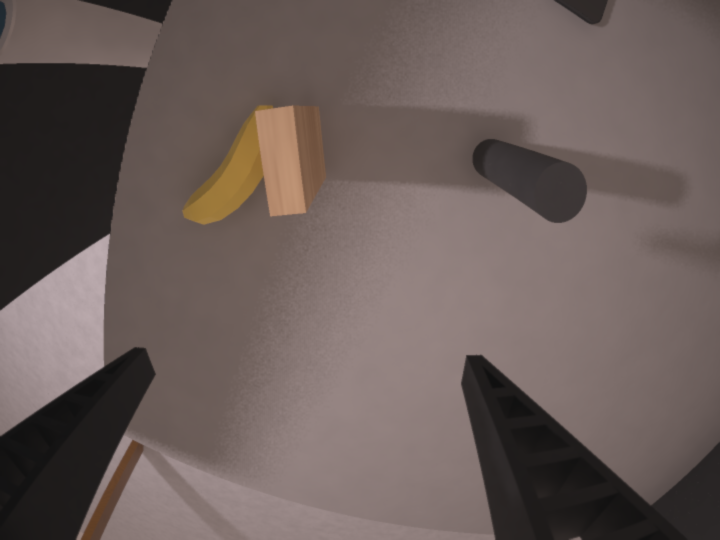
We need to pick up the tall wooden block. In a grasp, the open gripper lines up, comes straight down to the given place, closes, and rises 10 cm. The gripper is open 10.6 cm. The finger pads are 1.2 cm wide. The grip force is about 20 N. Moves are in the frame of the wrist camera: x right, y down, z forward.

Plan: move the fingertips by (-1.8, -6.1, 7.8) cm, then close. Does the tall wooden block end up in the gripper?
No
